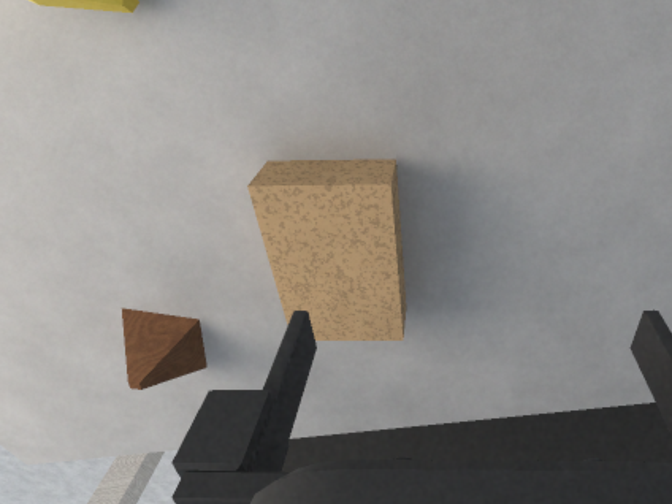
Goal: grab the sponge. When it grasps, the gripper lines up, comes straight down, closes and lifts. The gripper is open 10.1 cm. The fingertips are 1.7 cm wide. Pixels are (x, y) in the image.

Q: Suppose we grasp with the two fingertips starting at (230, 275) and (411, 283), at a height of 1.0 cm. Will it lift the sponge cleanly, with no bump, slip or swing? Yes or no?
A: Yes
